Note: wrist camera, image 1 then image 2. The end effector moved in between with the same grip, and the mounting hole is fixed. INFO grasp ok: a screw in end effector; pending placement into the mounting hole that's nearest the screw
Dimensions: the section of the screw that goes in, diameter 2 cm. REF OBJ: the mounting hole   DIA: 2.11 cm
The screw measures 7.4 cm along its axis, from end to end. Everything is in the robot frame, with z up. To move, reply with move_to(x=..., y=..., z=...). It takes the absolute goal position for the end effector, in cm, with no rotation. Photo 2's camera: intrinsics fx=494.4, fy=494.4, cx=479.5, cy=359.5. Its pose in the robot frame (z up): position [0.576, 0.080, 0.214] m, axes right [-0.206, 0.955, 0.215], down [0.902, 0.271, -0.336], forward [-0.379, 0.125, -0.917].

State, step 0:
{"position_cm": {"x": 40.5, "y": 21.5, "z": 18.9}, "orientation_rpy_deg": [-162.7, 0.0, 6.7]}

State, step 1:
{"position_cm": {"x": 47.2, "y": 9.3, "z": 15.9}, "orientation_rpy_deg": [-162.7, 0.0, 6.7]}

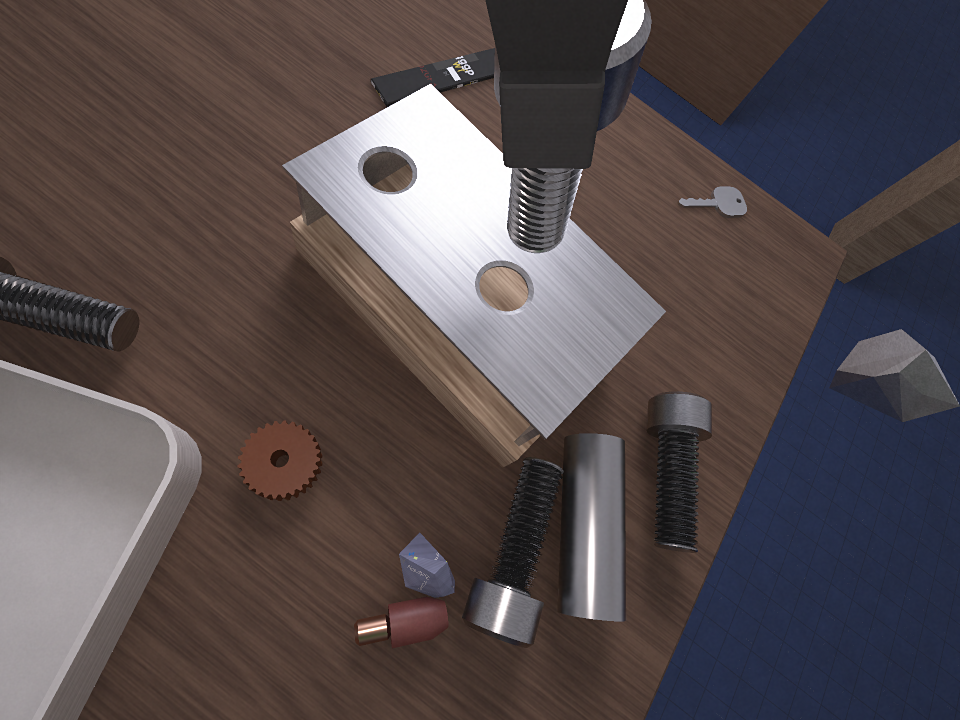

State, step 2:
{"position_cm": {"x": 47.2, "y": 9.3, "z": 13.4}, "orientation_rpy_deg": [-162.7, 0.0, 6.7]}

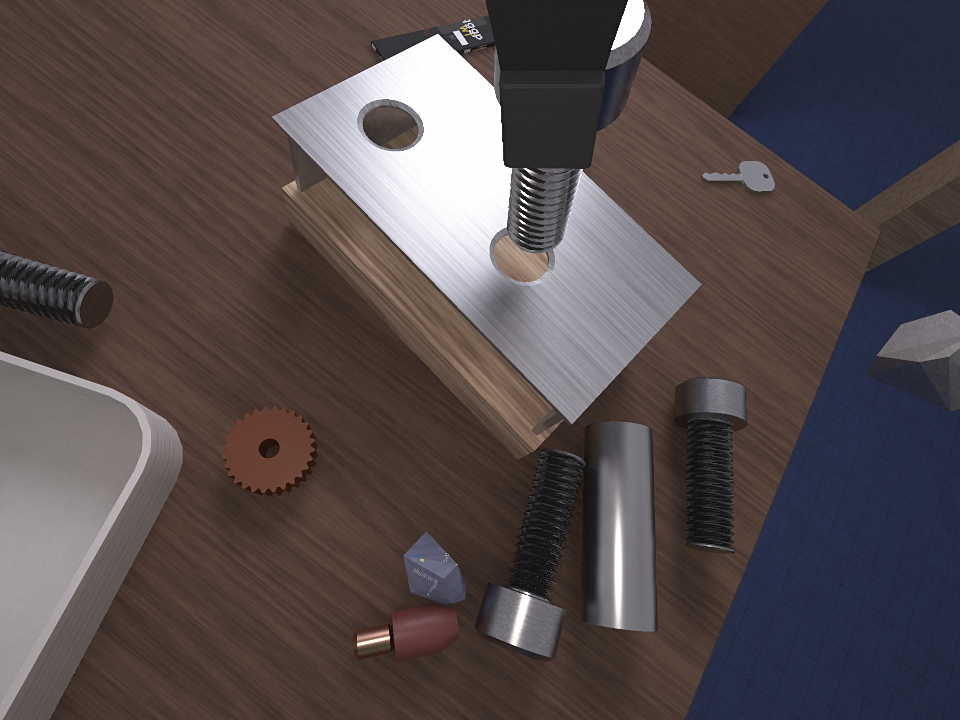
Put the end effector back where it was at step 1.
move_to(x=47.2, y=9.3, z=15.9)
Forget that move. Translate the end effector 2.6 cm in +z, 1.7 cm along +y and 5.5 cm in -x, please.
move_to(x=41.7, y=11.0, z=16.0)
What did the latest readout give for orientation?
[-162.7, 0.0, 6.7]
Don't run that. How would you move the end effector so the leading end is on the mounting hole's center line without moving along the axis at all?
move_to(x=47.2, y=9.3, z=13.4)
